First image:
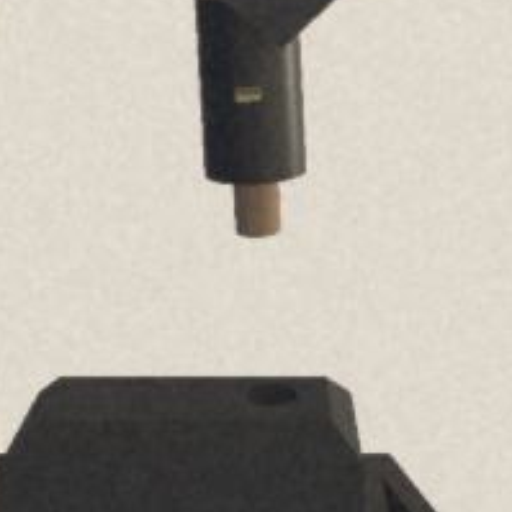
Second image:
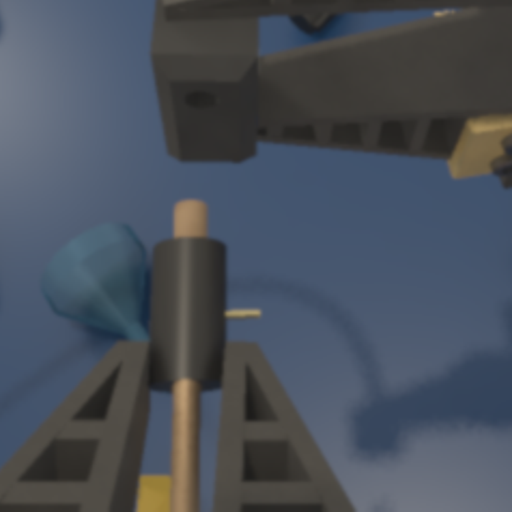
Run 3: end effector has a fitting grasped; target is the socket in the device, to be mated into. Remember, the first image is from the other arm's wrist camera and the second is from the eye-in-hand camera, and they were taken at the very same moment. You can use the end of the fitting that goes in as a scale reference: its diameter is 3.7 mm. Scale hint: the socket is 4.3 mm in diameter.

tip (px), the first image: [258, 231]
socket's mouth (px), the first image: [270, 394]
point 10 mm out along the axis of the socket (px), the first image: [270, 272]
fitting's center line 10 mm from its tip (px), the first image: [252, 109]
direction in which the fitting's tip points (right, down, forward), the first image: [0.05, 1.00, 0.08]
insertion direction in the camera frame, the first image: [0.00, 1.00, 0.04]
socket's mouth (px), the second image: [200, 100]
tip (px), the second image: [191, 205]
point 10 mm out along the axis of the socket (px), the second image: [195, 175]
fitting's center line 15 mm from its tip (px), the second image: [188, 342]
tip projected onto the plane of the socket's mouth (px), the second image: [198, 103]
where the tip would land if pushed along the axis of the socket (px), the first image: [258, 392]

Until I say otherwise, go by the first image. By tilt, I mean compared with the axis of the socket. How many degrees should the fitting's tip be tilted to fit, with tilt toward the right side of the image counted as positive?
-3°

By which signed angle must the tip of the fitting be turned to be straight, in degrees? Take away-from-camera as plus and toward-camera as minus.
-2°

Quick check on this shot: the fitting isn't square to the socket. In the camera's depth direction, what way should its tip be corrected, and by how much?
Toward the camera, 2°

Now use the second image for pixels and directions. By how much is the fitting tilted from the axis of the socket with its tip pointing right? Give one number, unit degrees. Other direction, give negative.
-3

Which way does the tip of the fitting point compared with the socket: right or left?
Left

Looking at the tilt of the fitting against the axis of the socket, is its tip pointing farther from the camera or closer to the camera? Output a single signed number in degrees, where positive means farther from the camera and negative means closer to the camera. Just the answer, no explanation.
-3

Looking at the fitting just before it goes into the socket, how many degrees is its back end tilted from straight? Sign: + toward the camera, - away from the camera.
-3°
